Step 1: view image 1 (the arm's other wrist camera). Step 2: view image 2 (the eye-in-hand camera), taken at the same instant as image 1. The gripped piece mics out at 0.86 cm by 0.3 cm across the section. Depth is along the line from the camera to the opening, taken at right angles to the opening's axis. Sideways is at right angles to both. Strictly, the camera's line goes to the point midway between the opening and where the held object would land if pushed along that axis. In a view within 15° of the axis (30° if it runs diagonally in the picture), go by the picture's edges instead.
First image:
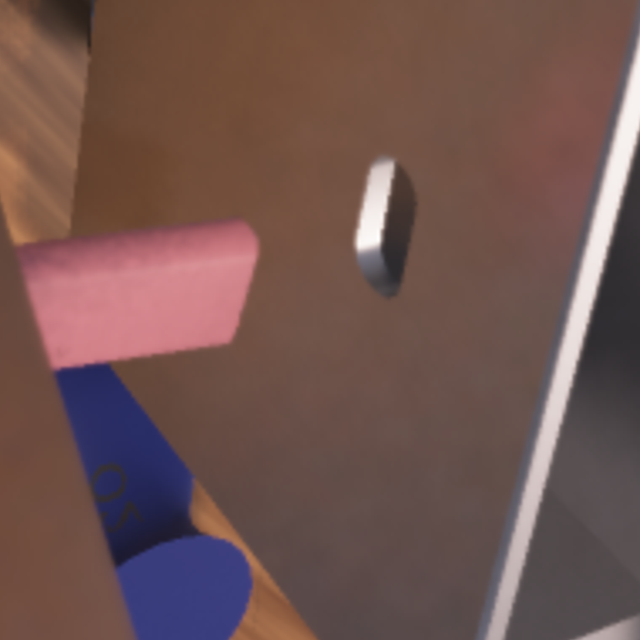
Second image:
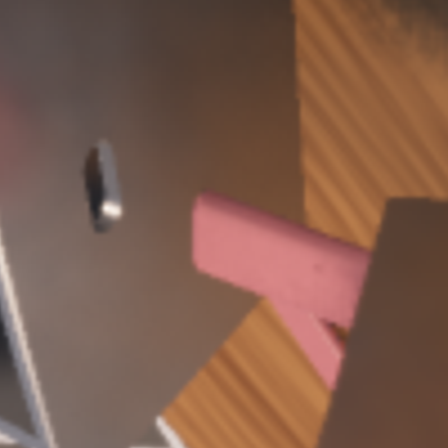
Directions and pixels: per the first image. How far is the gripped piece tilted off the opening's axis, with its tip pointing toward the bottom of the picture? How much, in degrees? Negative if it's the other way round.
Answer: 6.8

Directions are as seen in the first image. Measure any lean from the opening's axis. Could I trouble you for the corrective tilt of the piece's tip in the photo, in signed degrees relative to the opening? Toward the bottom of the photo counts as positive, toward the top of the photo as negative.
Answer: -6.8°
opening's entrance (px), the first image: (385, 227)
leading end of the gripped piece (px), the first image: (238, 279)
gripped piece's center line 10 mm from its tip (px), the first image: (88, 300)
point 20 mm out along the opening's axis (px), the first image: (104, 307)
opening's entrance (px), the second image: (102, 188)
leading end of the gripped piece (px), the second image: (199, 227)
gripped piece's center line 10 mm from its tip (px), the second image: (302, 268)
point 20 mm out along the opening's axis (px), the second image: (290, 261)
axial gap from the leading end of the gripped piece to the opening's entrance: 11.1 mm
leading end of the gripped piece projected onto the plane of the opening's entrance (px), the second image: (99, 187)
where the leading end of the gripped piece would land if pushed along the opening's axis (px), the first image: (389, 236)

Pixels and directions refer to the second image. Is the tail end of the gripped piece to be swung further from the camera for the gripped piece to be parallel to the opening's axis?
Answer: no

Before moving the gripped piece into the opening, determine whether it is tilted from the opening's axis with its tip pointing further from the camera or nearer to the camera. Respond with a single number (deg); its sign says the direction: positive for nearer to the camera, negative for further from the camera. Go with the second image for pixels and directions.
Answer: 6.9
